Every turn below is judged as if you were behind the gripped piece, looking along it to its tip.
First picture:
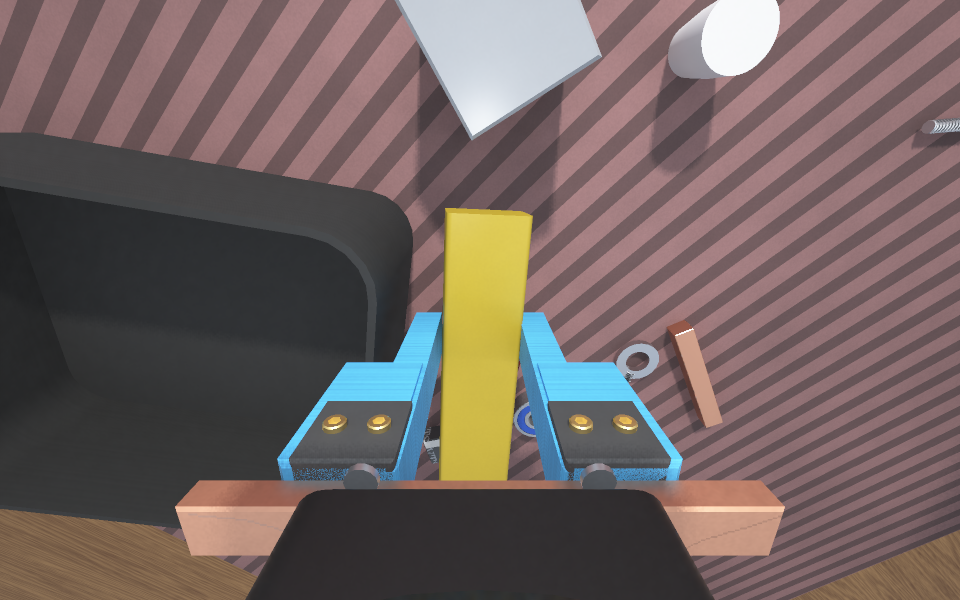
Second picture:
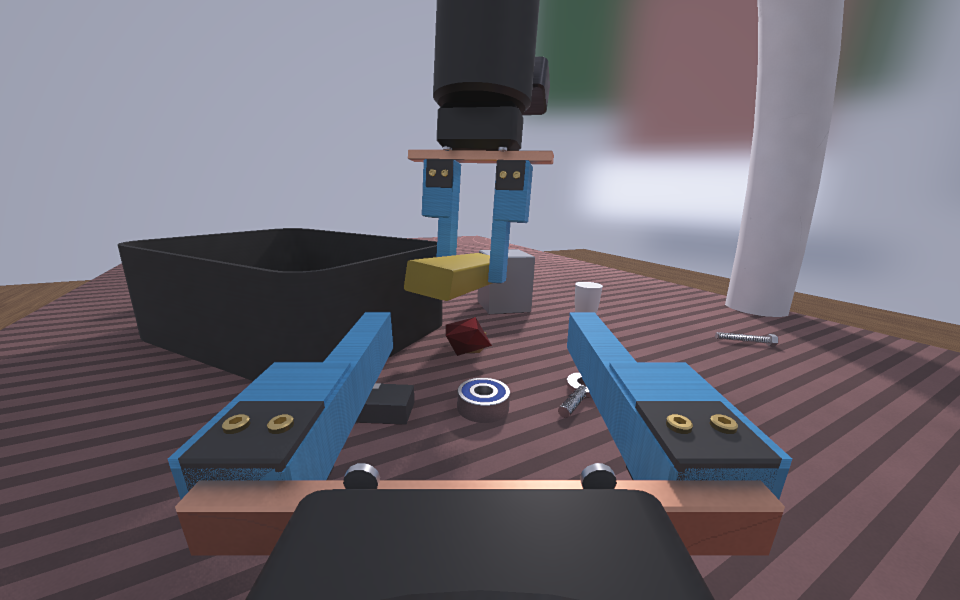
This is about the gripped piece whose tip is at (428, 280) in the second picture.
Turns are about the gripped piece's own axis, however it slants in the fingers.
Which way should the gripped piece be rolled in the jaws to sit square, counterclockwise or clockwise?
clockwise
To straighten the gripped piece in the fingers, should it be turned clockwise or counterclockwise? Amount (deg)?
clockwise, 7°
